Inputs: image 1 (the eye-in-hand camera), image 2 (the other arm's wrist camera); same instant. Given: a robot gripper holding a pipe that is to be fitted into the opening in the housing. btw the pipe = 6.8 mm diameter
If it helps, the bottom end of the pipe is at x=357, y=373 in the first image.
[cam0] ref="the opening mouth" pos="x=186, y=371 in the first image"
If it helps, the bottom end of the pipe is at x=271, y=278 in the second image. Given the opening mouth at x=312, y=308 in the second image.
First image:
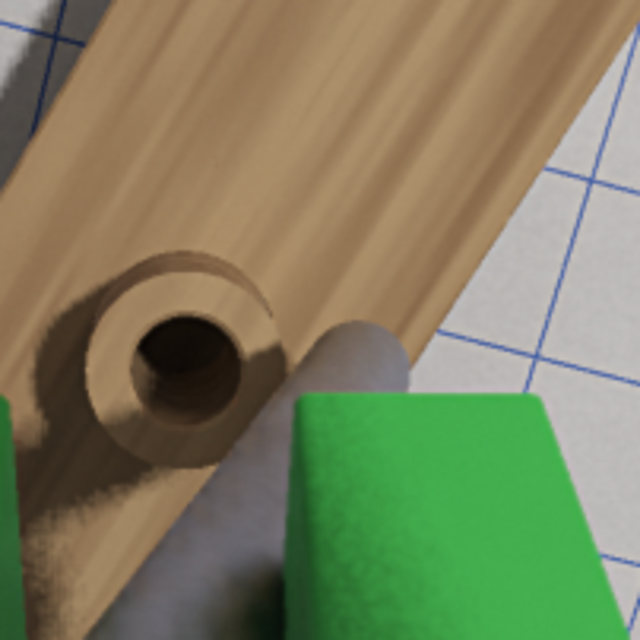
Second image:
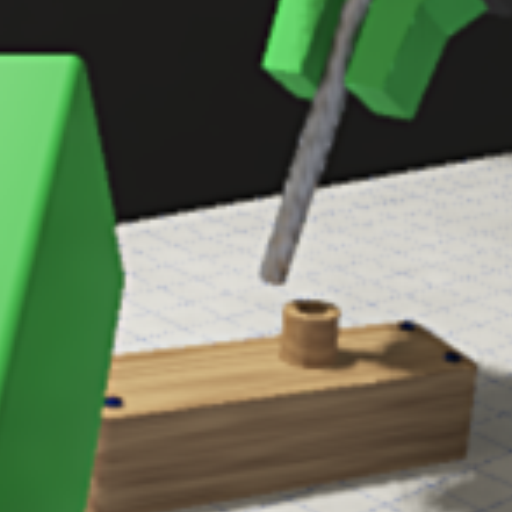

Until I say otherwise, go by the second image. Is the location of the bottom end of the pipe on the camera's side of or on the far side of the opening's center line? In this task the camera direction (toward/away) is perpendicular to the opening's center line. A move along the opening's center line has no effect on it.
far side

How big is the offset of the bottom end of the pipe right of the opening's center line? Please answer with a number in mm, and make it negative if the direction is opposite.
-10

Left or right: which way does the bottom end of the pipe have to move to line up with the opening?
right

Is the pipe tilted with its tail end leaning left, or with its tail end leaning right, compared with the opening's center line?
right

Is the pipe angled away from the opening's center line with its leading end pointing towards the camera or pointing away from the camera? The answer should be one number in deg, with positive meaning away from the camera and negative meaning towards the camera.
5
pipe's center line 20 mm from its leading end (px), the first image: x=311, y=447
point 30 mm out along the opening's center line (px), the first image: x=195, y=471
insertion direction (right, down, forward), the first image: [0.00, -0.26, 0.96]
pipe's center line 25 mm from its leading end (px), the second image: x=303, y=181
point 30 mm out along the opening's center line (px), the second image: x=323, y=182
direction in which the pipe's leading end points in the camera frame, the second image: [-0.31, 0.90, 0.31]
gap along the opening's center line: 5 mm
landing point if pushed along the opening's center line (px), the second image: x=270, y=298
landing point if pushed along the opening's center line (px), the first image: x=350, y=360

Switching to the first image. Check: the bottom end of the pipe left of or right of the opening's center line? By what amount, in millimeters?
11 mm right

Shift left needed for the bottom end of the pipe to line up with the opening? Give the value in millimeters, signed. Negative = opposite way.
11

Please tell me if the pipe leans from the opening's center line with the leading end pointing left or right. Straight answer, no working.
right

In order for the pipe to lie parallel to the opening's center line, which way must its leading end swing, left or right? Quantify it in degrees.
13° left
